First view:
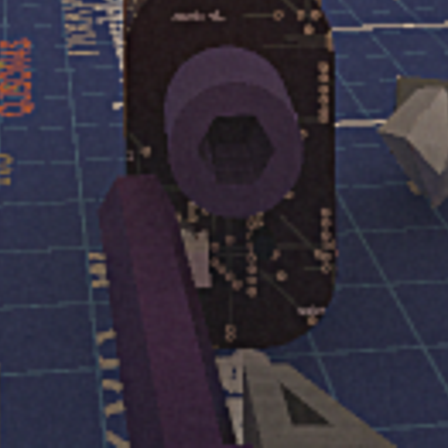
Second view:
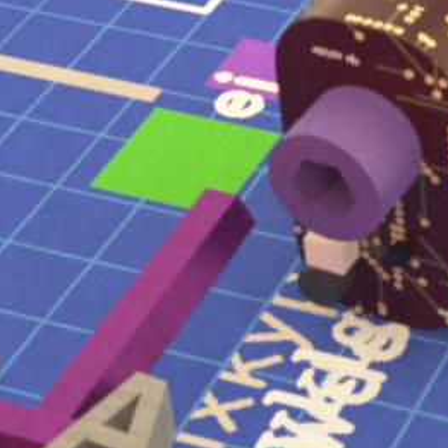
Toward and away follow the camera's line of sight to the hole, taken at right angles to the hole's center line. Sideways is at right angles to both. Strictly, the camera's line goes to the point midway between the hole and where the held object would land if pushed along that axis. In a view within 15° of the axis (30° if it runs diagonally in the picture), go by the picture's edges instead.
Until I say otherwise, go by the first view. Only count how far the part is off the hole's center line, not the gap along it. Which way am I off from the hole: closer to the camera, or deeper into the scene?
Deeper into the scene.
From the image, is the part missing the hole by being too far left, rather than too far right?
Yes
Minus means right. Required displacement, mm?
-13 mm
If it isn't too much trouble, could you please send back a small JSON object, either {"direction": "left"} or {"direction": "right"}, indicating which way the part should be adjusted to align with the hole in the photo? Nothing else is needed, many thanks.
{"direction": "right"}
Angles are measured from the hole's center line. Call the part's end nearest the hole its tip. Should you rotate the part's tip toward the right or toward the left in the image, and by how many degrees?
Toward the right, 5°
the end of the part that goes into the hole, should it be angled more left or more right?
right
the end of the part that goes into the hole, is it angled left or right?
left
